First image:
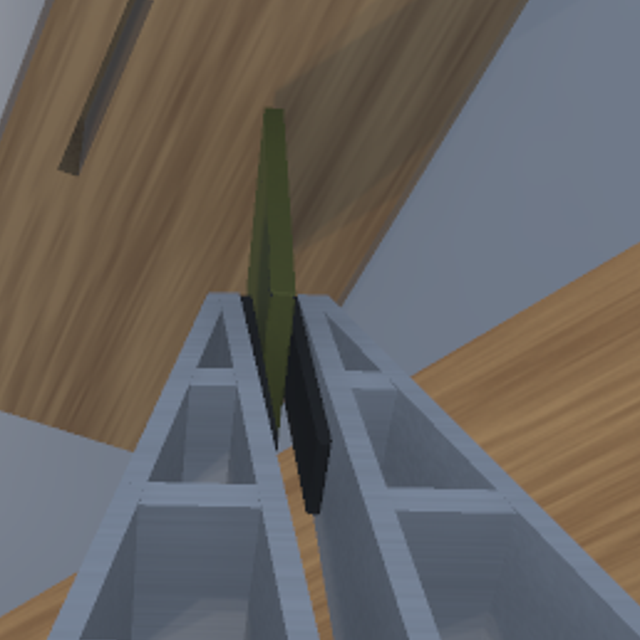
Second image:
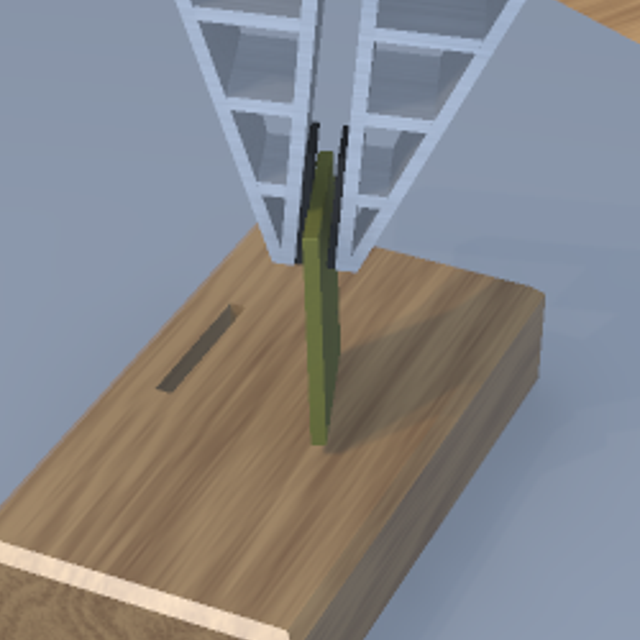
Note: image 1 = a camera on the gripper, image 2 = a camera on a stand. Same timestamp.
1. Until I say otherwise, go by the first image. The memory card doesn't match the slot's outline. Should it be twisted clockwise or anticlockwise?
clockwise

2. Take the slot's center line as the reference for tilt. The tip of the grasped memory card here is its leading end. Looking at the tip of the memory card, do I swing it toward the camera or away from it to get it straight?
Toward

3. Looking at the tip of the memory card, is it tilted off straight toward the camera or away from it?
Away

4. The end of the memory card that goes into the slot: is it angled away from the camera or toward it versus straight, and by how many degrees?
Away from the camera, 2°

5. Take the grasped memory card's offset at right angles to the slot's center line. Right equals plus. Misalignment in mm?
18 mm

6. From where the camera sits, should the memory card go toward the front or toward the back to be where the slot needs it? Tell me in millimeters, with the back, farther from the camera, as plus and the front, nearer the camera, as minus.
-14 mm

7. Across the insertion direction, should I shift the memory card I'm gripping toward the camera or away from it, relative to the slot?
I should shift it toward the camera.

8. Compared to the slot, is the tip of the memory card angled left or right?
Right.
